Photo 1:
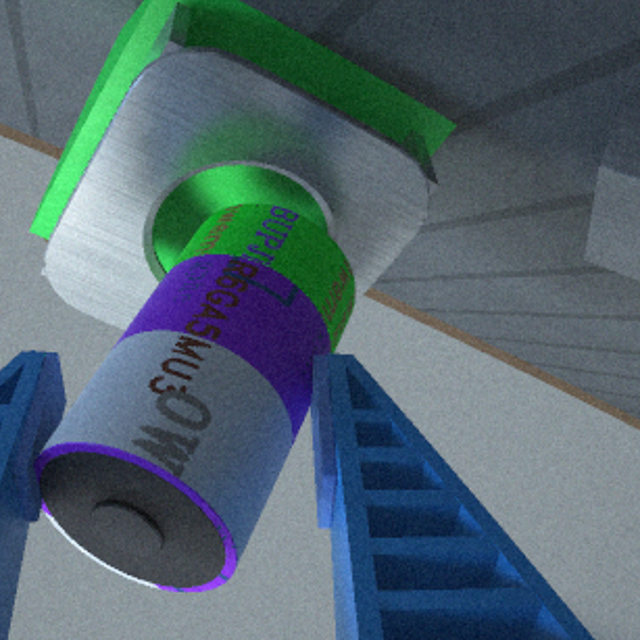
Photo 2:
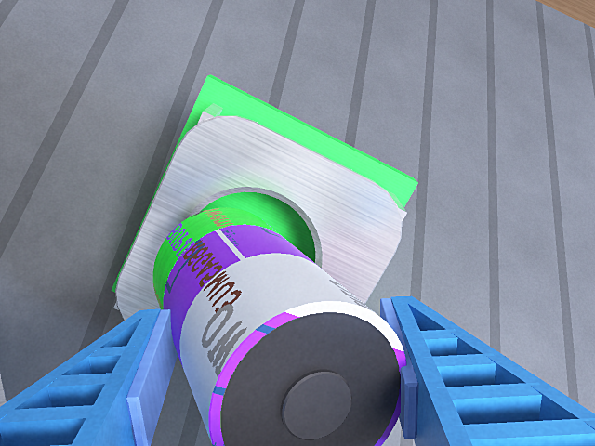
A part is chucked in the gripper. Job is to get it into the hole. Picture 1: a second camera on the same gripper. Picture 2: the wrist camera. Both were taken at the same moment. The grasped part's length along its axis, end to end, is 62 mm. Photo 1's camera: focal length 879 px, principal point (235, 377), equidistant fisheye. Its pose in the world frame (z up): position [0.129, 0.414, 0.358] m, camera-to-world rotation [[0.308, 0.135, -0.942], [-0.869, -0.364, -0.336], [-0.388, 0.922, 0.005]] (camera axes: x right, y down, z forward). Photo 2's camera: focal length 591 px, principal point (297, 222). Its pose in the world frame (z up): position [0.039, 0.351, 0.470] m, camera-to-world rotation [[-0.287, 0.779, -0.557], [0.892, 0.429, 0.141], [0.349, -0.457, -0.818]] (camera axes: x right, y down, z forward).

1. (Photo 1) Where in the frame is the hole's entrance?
(240, 244)
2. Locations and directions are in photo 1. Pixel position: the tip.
(272, 276)
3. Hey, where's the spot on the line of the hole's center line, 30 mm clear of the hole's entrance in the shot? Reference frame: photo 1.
(237, 348)
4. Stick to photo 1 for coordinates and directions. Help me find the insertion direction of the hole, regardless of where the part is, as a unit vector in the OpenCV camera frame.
[0.02, -0.70, 0.71]
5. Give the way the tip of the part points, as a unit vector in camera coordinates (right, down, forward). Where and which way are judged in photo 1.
[0.36, -0.66, 0.66]
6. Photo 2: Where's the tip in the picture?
(220, 272)
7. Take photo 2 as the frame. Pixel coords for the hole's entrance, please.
(248, 258)
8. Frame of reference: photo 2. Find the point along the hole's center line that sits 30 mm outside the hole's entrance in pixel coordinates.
(239, 307)
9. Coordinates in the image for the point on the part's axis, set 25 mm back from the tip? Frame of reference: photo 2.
(249, 311)
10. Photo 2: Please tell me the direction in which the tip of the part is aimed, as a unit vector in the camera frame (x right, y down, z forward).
[-0.35, -0.25, 0.90]
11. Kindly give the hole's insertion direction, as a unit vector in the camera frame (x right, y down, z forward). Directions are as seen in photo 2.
[-0.01, -0.29, 0.96]
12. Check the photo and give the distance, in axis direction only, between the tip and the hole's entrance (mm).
9.8
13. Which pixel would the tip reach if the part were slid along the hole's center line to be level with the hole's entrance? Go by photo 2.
(225, 258)
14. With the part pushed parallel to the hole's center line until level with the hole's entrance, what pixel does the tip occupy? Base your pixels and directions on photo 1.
(271, 246)
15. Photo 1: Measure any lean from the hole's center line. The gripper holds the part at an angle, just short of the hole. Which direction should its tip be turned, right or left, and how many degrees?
Left, 20 degrees
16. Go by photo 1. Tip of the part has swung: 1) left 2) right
2
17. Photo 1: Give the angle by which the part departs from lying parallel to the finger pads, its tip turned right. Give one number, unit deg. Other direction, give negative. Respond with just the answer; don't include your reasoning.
20
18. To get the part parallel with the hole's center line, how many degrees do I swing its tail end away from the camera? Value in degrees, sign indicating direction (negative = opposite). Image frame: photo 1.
0
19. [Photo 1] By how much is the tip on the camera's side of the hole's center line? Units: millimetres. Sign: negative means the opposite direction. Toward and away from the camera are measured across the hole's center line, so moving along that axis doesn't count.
-0.4
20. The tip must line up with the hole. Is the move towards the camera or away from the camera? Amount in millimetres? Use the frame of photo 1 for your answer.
0.4 mm towards
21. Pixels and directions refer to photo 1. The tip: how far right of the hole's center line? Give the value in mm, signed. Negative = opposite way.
6.2
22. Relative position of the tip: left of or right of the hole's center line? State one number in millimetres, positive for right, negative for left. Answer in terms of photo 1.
6.2
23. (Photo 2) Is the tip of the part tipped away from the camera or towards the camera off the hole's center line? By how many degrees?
7° away
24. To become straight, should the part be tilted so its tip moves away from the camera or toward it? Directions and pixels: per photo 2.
It should be tilted so its tip moves toward the camera.
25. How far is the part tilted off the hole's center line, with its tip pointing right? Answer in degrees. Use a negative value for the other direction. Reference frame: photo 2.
-19
